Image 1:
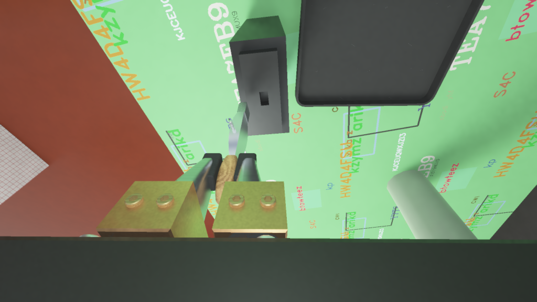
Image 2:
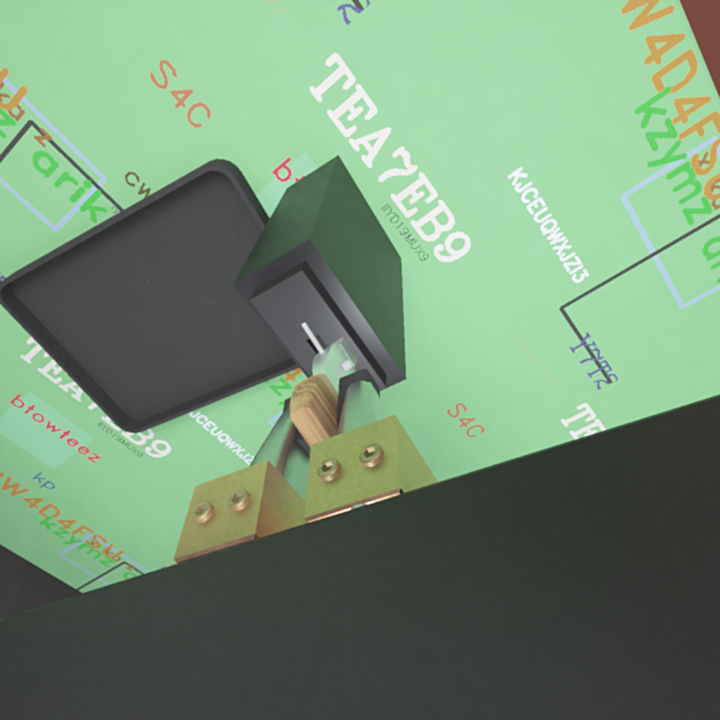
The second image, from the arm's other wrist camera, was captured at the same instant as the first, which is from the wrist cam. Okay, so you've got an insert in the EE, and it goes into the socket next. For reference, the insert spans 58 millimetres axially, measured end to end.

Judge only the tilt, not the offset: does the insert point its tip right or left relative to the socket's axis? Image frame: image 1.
Right

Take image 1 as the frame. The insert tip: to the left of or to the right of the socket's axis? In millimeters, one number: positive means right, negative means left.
-10.4

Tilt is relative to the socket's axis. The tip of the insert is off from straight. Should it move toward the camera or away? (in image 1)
away

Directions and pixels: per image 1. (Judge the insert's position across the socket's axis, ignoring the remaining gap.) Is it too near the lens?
No

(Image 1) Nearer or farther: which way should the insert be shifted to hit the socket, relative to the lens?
Nearer

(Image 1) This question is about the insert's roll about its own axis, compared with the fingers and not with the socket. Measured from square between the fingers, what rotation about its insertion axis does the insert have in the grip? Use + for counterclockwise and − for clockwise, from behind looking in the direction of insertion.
7°

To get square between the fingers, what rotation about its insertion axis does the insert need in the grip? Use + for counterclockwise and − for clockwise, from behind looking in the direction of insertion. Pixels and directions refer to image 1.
-7°
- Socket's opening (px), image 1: [264, 98]
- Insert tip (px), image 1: [244, 106]
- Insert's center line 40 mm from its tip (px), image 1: [232, 167]
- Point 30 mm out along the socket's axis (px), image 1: [263, 124]
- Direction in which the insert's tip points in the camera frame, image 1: [0.07, -0.80, 0.59]
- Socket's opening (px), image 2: [319, 346]
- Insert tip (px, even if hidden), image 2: [345, 349]
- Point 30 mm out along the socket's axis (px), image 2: [307, 403]
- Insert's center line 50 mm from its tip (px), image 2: [316, 414]
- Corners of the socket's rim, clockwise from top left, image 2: [305, 340], [318, 333], [333, 353], [320, 359]
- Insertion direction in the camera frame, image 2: [0.05, -0.55, 0.83]
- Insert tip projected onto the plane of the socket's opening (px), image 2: [347, 334]
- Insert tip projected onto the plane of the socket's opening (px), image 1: [246, 99]
